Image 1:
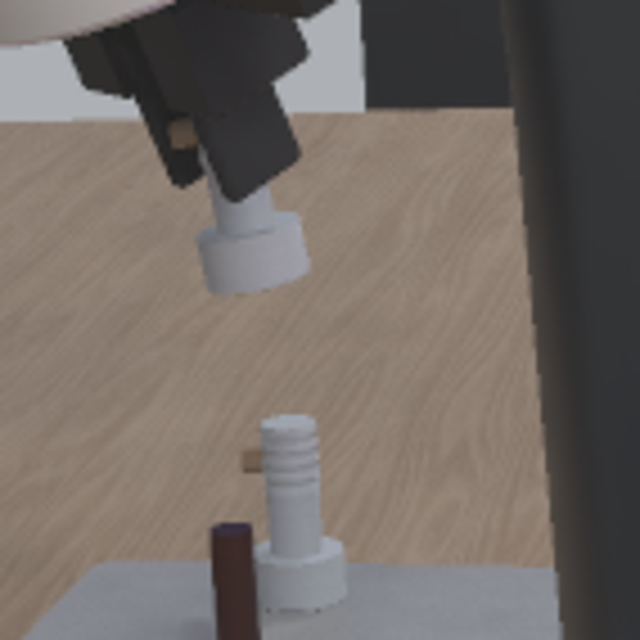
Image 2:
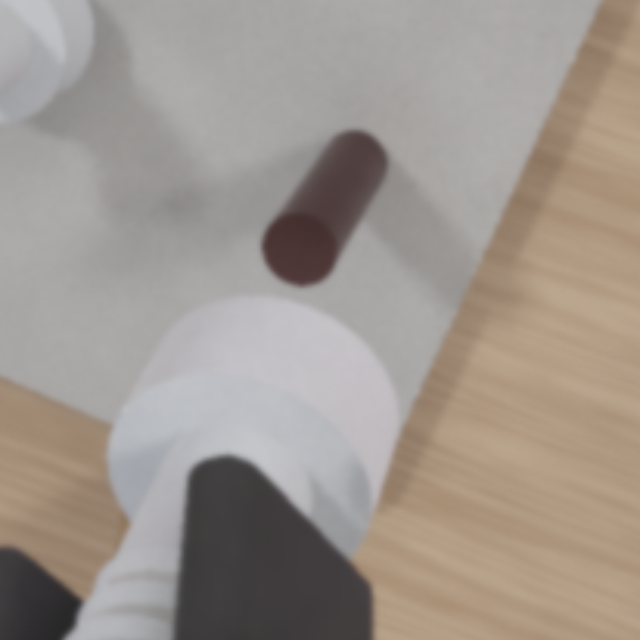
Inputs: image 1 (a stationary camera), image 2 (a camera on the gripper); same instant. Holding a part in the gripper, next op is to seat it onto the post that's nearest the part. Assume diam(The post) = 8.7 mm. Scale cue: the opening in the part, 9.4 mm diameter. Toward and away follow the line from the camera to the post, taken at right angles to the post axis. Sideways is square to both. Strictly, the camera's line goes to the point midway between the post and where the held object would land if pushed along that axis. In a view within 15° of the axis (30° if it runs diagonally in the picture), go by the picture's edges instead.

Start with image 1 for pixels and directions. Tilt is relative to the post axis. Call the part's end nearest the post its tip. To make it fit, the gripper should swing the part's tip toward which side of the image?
Left
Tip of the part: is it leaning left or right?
Right.
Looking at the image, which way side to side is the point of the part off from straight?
Right
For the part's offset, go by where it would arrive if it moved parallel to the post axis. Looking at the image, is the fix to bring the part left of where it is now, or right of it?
The fix is to bring it left.
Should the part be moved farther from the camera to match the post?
Yes
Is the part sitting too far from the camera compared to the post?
No
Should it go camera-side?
No.
